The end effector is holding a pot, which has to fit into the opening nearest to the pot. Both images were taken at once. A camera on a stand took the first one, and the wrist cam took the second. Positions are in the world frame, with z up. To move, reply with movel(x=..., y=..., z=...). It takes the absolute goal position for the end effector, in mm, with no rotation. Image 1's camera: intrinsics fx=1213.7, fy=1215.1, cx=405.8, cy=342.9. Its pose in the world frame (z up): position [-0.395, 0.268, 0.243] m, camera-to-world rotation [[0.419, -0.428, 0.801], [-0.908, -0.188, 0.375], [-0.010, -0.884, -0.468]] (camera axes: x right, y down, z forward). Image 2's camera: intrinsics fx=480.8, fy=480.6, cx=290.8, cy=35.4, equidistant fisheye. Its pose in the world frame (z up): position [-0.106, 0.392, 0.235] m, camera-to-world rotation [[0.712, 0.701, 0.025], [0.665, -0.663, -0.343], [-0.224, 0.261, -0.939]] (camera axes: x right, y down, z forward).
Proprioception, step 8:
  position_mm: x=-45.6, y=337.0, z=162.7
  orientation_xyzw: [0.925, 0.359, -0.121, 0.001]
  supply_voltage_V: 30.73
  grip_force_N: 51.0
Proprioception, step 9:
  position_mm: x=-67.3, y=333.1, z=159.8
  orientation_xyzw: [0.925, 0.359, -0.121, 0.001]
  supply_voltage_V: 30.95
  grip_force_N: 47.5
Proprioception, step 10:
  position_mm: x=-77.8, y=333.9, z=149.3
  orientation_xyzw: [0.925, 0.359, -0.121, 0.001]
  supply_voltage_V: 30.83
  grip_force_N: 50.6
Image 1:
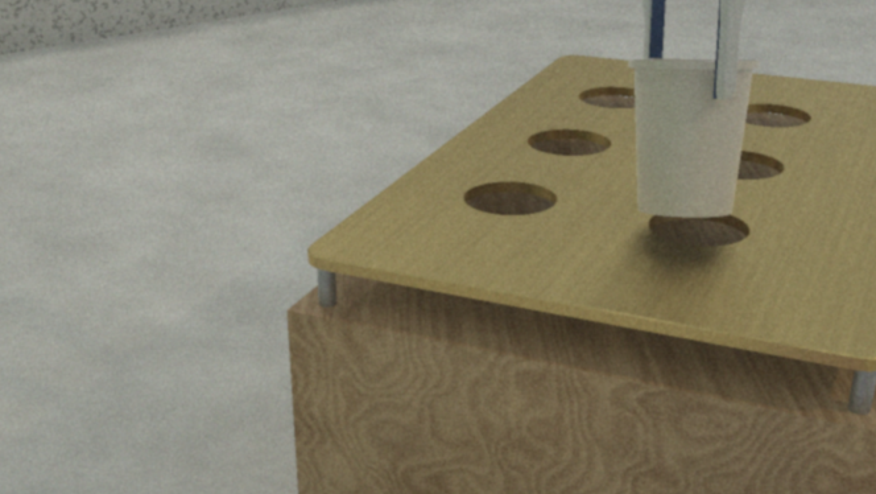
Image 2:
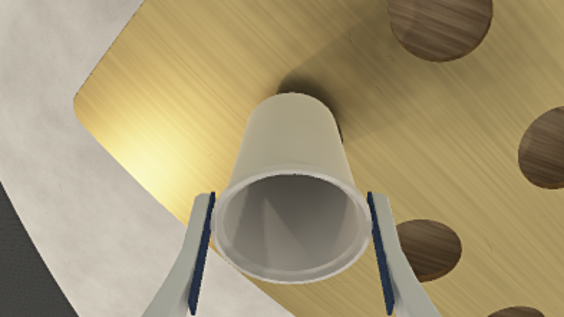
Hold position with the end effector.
movel(x=-77.8, y=333.9, z=149.3)
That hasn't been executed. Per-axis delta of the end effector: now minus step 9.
x=-10.5, y=0.8, z=-10.5
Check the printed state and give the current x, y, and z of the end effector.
x=-77.8, y=333.9, z=149.3
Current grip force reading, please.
50.6 N
